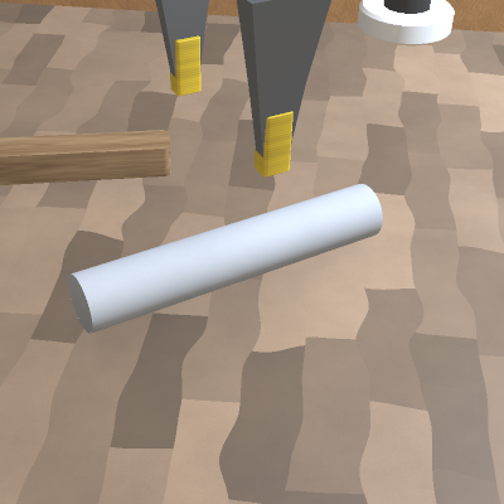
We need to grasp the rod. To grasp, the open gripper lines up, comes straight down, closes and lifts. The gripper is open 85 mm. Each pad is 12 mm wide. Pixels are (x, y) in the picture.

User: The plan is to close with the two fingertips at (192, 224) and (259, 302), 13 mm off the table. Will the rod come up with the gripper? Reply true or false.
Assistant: true
